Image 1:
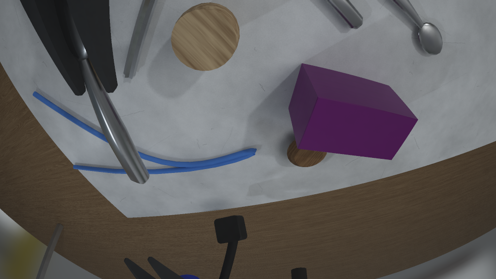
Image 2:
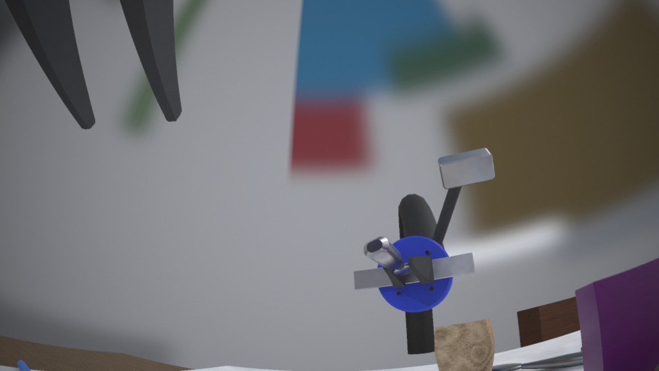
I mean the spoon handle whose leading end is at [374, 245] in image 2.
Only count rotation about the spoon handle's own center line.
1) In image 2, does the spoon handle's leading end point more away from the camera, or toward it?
toward
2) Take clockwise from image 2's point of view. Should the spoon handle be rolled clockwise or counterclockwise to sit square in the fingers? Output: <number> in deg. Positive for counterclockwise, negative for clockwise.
-17
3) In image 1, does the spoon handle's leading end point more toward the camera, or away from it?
away
